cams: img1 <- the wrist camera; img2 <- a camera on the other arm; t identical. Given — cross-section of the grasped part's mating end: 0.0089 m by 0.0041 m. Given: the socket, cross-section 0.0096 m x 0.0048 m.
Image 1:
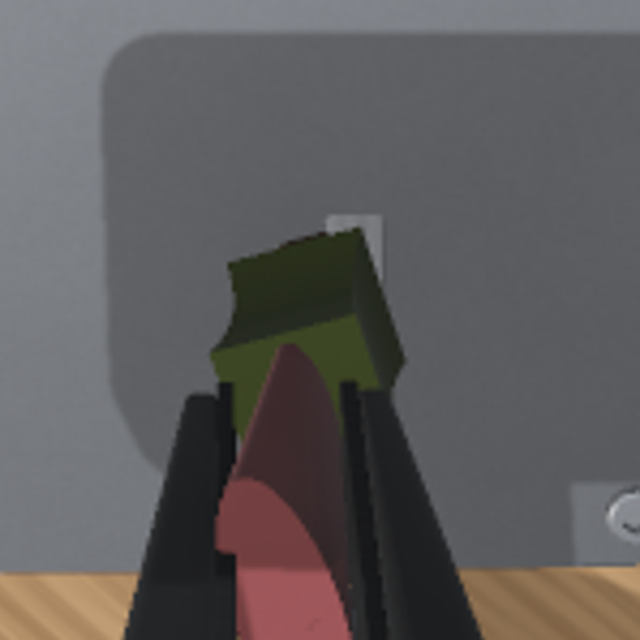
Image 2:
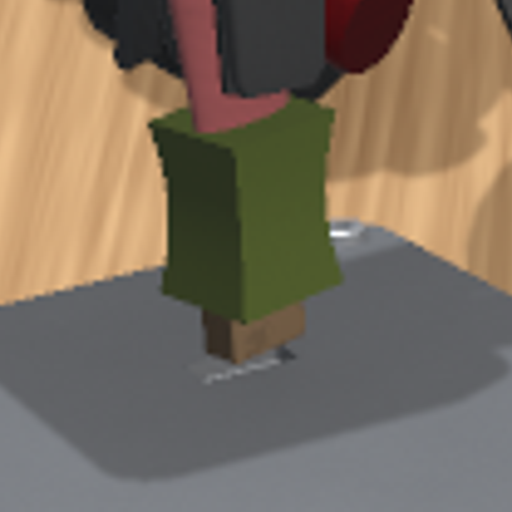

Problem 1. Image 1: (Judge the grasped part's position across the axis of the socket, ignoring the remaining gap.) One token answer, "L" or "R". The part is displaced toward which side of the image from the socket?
L

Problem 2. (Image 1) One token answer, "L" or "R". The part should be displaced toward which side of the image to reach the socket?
R

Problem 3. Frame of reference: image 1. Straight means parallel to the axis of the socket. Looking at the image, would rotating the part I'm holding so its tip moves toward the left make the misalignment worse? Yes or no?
No

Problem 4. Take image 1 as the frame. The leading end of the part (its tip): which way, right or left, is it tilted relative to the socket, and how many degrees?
Right, 3°

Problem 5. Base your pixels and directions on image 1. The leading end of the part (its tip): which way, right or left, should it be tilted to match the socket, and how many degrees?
Left, 3°

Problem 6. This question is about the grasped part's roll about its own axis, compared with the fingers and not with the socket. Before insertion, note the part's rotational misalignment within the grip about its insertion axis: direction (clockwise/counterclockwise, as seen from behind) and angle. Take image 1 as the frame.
Counterclockwise, 17°

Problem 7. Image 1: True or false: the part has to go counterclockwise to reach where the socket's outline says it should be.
False.
